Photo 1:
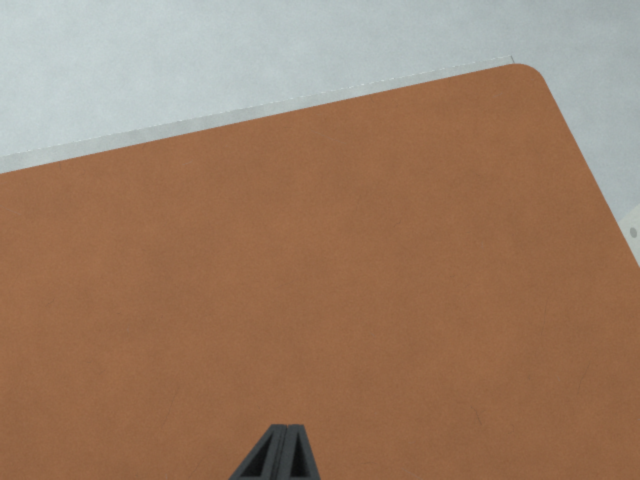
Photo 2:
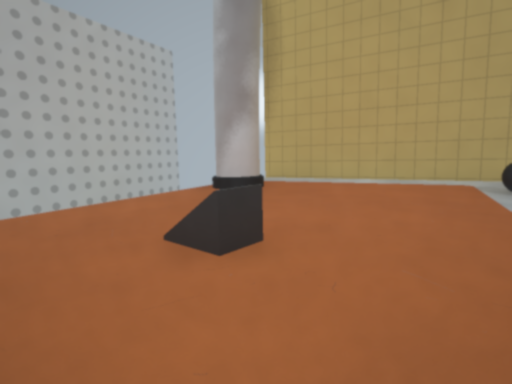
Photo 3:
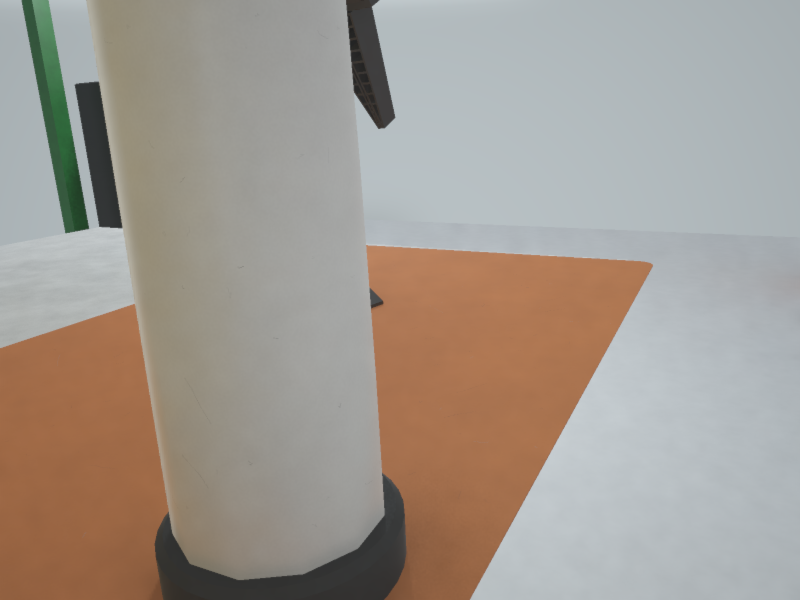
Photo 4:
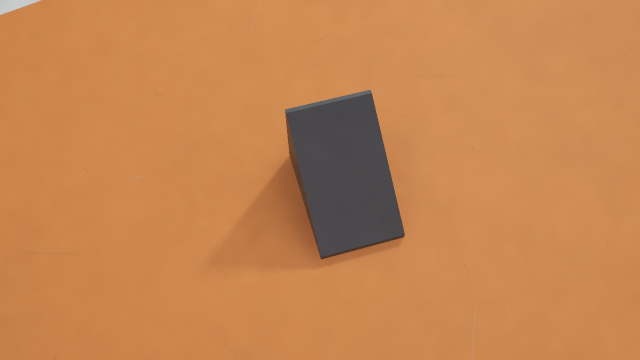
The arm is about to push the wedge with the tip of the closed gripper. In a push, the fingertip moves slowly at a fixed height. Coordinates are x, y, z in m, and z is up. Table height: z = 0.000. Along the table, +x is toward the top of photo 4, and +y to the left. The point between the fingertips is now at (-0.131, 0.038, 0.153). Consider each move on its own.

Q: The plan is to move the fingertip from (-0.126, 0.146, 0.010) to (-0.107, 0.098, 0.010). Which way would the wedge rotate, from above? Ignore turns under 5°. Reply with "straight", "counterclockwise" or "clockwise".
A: clockwise

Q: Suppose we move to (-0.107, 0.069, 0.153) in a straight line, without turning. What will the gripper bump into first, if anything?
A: Nothing

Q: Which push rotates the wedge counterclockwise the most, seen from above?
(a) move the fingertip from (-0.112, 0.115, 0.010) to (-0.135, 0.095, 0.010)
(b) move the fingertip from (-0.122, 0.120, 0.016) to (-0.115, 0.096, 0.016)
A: (a)

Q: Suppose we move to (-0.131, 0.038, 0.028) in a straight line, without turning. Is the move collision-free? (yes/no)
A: yes

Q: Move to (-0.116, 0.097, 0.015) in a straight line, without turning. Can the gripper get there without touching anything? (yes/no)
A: no
